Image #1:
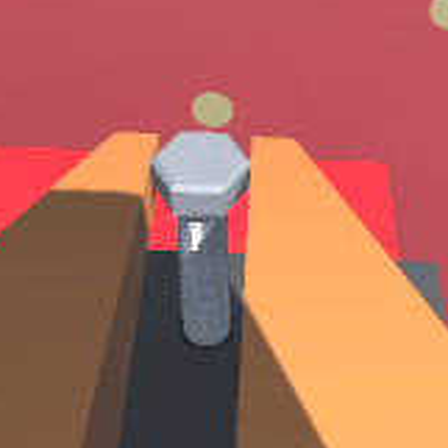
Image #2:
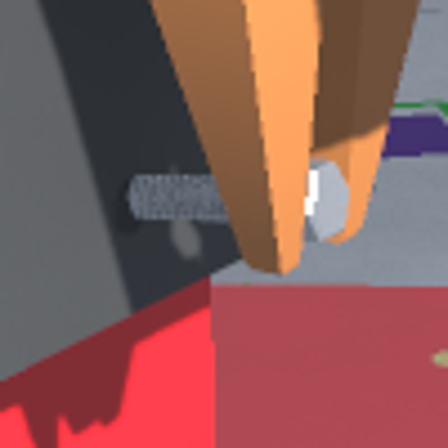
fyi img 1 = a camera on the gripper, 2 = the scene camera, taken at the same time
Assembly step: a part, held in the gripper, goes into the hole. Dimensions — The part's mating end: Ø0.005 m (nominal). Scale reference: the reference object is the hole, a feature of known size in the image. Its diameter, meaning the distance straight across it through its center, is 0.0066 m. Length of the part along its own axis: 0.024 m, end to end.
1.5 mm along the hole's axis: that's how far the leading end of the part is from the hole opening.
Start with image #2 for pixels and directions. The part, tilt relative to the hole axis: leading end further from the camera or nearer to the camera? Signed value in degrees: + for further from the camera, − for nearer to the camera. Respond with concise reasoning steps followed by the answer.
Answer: If it were straight, the part would be seen about 58° from end-on
It's seen about 57° from end-on
Its tail end leans 58 - 57 = 1° nearer to the camera, so its leading end points further from the camera
Answer: 1
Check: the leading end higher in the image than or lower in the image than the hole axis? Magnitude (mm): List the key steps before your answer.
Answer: Leading end at (139, 195), hole at (129, 207)
Gap along the axis ≈ 1.5 mm
Pushed straight in, it lands at (128, 194)
Its miss has a component of 12.6 px toward the top of the picture
Scale that way ≈ 9.23 px/mm
Offset = 12.6 / 9.23 = 1.4 mm
Answer: higher, 1.4 mm
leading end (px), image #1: (206, 327)
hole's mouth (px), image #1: (205, 326)
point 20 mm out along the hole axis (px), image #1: (204, 178)
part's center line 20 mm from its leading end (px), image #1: (201, 192)
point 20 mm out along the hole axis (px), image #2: (287, 234)
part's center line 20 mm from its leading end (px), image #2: (297, 200)
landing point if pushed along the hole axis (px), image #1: (206, 337)
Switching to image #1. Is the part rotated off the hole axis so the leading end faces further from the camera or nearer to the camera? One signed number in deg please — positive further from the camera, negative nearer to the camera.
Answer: 7
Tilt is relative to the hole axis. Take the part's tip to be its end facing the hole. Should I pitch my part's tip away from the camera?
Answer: No.
